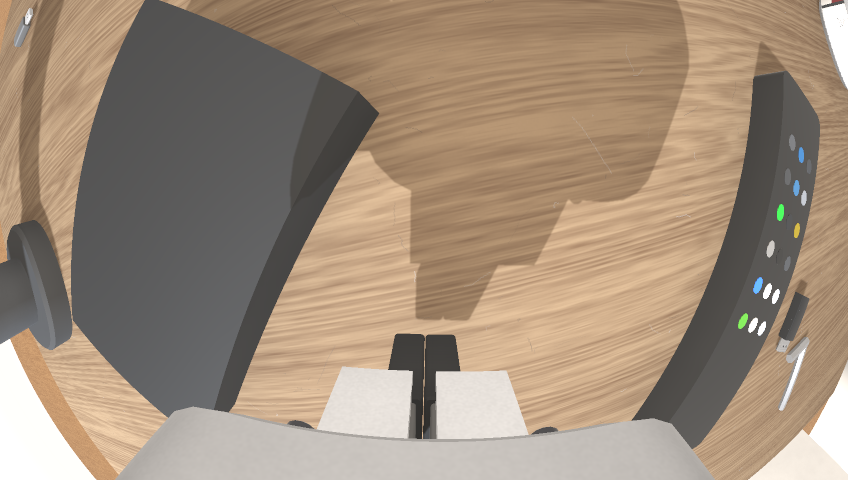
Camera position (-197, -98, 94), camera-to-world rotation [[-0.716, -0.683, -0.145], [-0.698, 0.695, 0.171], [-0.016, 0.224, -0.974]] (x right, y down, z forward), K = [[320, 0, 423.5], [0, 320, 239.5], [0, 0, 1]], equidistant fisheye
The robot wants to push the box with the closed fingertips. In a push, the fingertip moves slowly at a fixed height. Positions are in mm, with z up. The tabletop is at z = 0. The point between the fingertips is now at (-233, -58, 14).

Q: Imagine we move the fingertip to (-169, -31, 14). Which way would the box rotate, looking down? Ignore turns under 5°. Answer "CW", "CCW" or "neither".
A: neither

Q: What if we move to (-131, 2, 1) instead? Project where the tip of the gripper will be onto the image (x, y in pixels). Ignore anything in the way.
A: (146, 249)

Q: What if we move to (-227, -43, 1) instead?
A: (379, 352)

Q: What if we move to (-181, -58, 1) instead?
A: (304, 225)

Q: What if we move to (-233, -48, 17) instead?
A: (400, 382)

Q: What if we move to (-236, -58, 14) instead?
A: (430, 361)

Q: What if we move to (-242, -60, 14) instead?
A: (448, 369)
